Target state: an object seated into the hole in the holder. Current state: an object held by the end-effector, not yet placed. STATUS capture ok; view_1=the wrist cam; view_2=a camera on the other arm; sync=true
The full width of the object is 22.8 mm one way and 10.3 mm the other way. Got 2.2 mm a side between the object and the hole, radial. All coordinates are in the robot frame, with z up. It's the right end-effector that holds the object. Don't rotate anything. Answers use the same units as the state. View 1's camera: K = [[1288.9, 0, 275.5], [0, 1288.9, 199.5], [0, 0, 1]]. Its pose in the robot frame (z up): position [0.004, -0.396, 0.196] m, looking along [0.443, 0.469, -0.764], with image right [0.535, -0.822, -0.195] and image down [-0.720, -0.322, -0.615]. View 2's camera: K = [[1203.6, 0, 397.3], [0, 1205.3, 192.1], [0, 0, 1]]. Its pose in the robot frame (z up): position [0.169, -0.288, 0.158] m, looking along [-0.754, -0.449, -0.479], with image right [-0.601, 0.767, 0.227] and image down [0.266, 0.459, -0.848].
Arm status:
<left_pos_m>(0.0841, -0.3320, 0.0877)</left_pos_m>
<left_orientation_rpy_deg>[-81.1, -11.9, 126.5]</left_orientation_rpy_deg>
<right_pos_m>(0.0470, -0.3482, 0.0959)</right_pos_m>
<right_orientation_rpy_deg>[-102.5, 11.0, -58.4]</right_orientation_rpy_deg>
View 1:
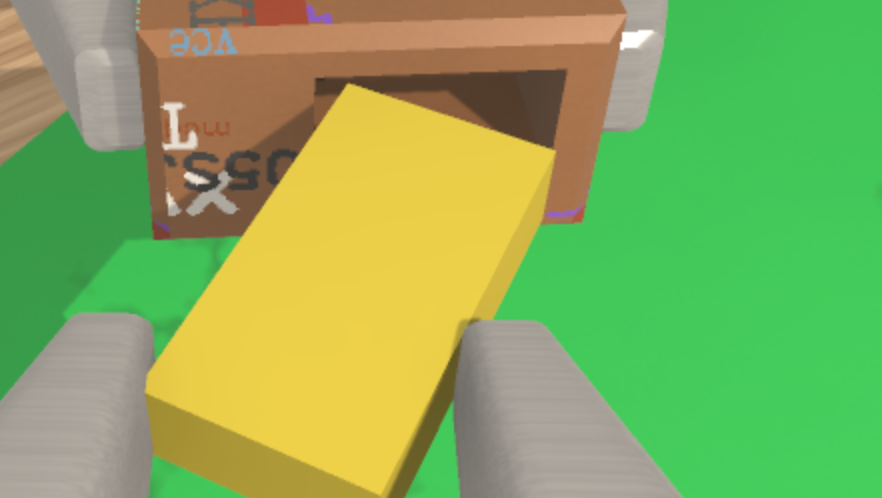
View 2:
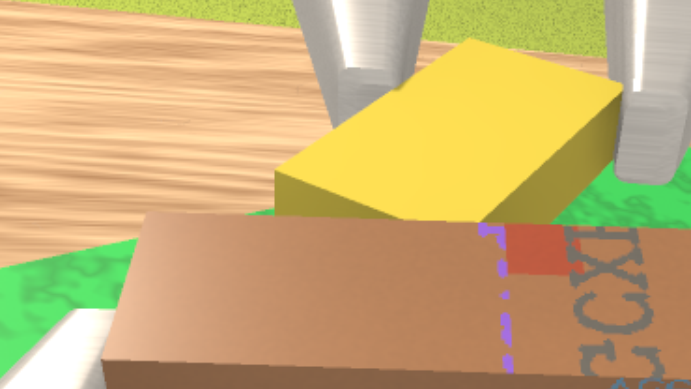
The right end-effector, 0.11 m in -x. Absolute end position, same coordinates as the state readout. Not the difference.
(-0.0630, -0.3482, 0.0959)
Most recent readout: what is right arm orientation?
[-102.5, 11.0, -58.4]
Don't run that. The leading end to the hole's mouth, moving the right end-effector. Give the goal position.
(0.0516, -0.3442, 0.0930)
